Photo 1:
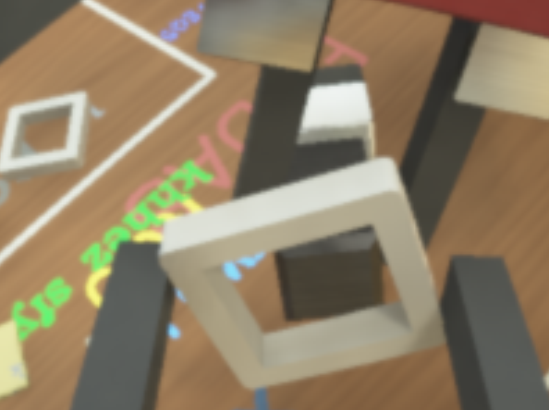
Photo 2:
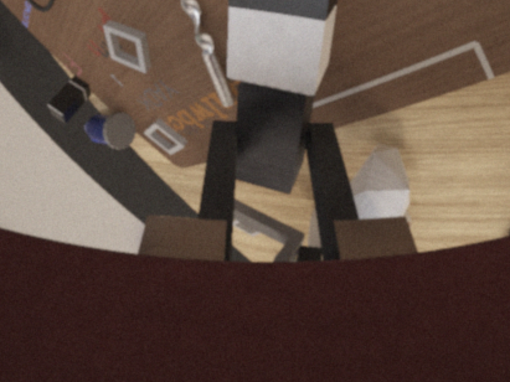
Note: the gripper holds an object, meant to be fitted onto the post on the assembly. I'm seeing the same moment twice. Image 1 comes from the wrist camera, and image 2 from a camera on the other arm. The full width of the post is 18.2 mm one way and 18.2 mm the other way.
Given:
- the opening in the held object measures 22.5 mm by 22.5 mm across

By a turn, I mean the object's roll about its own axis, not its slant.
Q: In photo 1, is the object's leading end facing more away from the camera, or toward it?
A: Away
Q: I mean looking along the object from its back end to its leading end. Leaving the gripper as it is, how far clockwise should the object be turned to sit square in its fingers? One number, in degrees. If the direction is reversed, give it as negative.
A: +23
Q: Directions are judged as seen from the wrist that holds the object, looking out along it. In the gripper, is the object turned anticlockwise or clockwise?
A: Anticlockwise
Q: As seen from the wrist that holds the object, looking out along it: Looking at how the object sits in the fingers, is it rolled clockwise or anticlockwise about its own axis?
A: Anticlockwise
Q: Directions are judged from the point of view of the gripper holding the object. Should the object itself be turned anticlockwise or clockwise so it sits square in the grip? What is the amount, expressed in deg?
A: Clockwise, 23°
